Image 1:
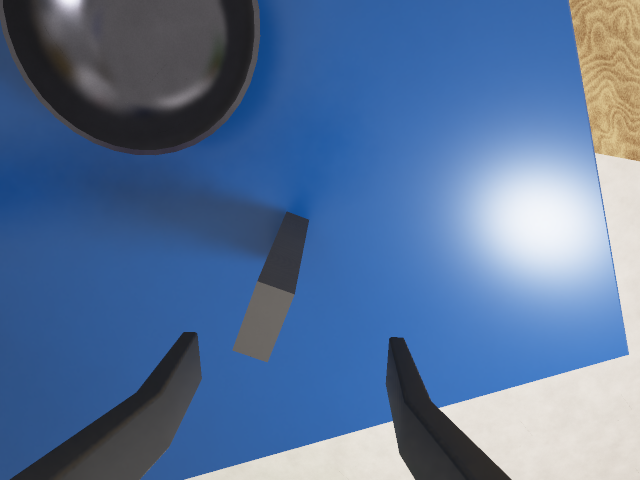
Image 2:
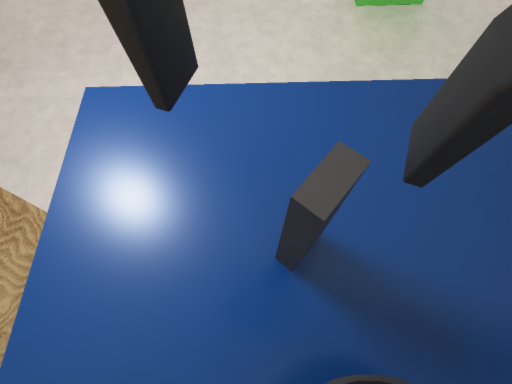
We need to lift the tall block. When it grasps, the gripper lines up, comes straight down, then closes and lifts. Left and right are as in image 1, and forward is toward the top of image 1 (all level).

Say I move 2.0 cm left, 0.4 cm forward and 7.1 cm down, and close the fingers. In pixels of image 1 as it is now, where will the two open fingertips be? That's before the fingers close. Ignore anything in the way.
[203, 257] and [323, 260]

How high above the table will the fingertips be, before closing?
10.5 cm

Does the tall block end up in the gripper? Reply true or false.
false

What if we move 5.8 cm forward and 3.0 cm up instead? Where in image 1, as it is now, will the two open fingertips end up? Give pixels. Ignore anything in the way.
[117, 183] and [426, 189]

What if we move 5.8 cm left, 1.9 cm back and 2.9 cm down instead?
[80, 352] and [223, 356]
